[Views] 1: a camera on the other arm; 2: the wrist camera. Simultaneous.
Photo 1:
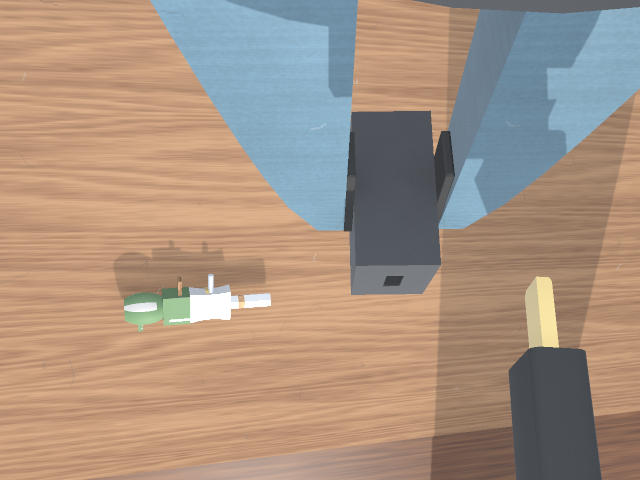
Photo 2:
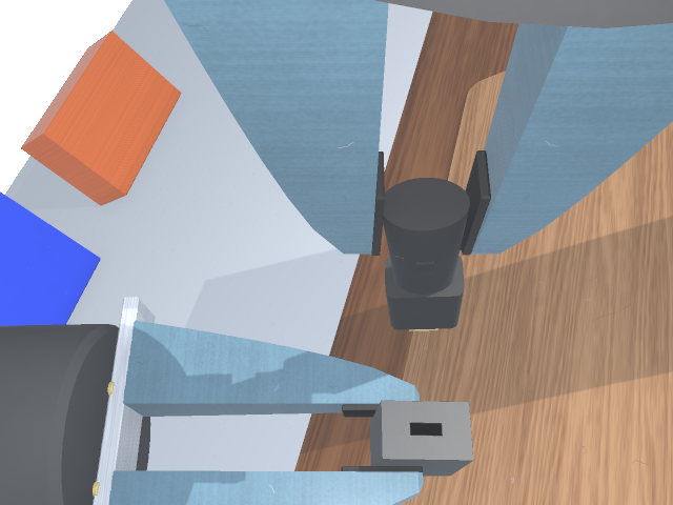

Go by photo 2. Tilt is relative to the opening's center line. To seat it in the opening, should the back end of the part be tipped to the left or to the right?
right

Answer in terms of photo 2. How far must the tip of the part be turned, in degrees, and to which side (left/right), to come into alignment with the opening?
10 degrees, left

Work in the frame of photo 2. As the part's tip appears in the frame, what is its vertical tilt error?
Tip tilted up

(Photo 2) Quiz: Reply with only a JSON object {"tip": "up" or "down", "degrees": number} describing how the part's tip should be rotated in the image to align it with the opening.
{"tip": "down", "degrees": 4}

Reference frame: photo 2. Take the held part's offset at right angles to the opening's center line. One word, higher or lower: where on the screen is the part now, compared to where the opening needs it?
higher
